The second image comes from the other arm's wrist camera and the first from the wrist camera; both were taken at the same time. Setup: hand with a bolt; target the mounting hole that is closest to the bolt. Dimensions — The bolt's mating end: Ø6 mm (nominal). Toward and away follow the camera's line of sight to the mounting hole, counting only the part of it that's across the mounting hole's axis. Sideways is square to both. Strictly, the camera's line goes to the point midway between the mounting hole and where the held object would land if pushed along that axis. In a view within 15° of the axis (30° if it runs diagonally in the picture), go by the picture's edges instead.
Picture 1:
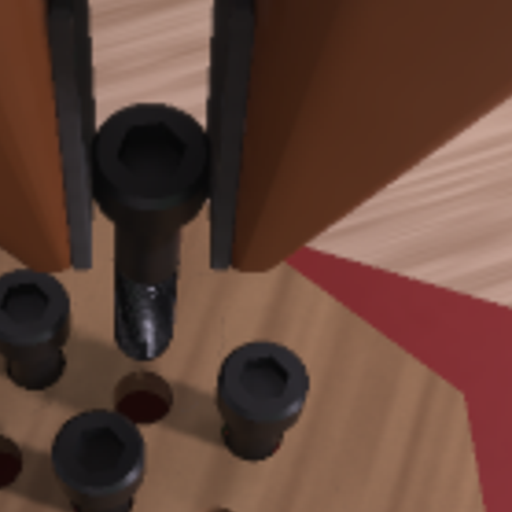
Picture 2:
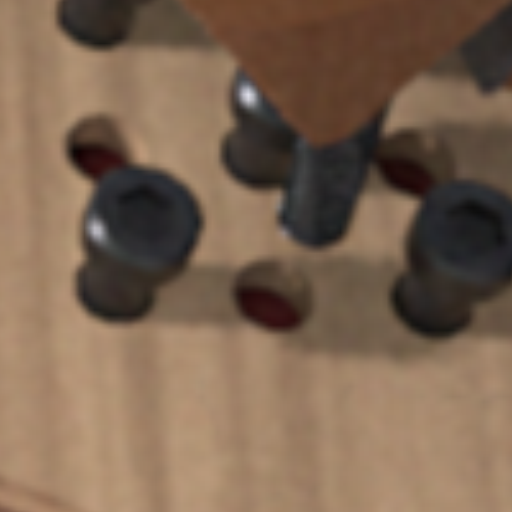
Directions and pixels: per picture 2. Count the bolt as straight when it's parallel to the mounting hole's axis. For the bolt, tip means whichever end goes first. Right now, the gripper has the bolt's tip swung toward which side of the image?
Right
